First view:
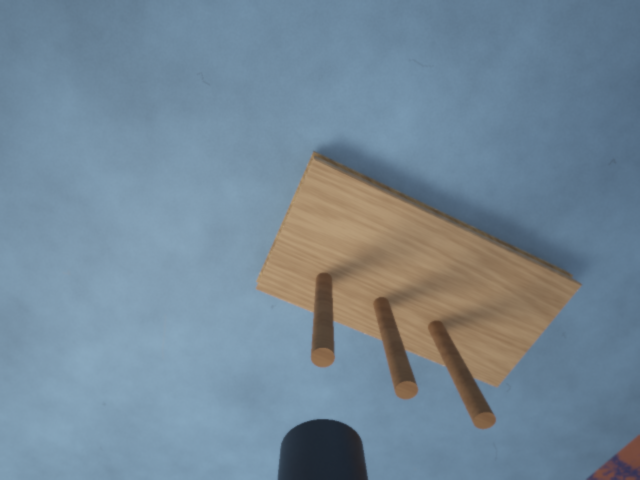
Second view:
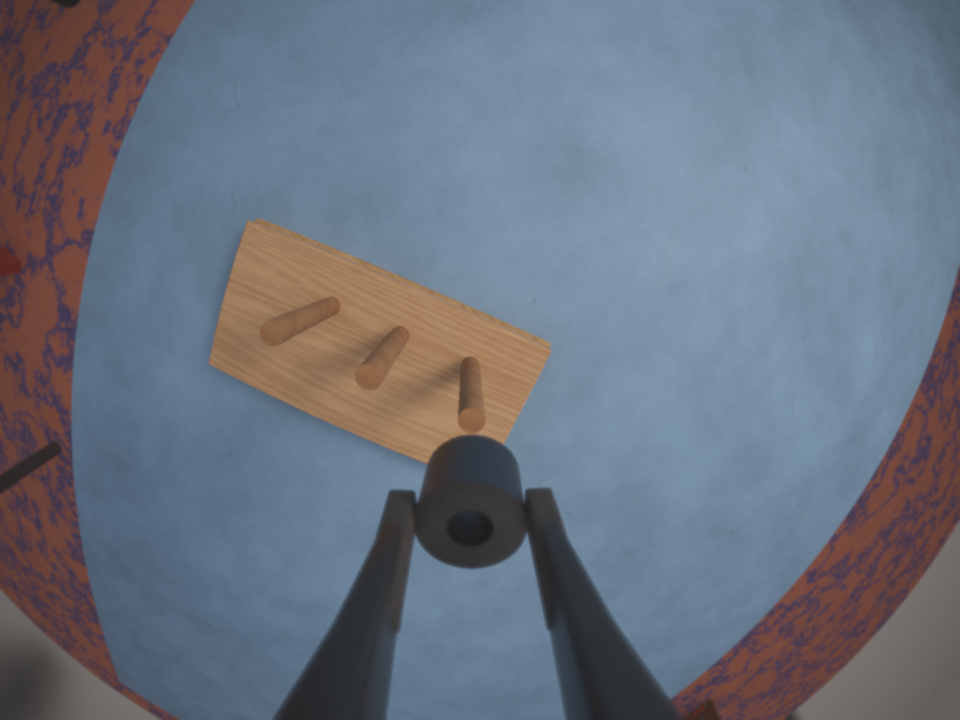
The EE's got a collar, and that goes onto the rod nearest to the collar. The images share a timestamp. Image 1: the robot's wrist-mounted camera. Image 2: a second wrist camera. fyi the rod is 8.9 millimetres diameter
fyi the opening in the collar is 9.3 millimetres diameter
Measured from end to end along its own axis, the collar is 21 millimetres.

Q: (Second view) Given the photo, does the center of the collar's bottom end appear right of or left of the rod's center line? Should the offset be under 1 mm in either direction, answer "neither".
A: neither
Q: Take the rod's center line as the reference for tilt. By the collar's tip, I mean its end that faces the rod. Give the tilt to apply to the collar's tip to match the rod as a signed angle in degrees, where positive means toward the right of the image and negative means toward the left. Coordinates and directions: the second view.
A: -2.3°
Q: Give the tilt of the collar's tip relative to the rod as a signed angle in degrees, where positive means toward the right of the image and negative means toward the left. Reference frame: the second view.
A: +2.3°
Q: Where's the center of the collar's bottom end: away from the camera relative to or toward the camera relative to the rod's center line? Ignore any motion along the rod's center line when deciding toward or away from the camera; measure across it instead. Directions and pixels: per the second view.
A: Toward
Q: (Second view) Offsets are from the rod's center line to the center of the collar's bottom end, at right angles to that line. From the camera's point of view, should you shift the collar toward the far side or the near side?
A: The far side
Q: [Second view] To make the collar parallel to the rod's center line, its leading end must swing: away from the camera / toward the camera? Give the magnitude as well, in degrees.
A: Toward, 0.2 degrees
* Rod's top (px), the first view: x=322, y=357
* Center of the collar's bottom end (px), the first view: x=321, y=449
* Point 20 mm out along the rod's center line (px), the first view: x=322, y=400
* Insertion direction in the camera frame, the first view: [0.02, -0.34, 0.94]
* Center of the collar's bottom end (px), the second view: x=472, y=475
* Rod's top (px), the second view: x=471, y=420
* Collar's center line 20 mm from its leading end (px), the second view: x=470, y=527
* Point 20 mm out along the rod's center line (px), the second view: x=472, y=449
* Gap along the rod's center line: 35.3 mm
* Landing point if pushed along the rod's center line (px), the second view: x=471, y=417
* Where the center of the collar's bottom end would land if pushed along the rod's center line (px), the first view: x=323, y=360
